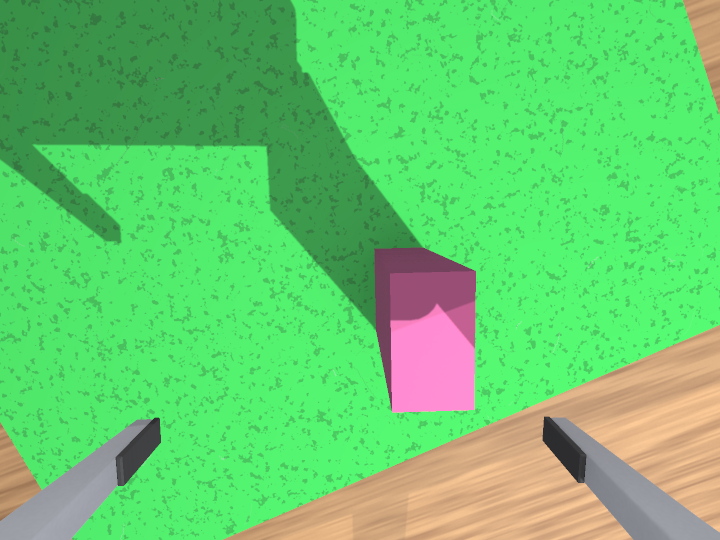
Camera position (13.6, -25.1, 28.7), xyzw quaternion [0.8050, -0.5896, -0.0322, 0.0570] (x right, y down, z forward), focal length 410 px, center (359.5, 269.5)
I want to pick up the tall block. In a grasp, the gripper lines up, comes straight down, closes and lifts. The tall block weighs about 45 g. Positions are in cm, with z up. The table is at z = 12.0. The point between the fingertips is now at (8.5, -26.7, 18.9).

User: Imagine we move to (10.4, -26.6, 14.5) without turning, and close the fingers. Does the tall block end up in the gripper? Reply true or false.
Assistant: true
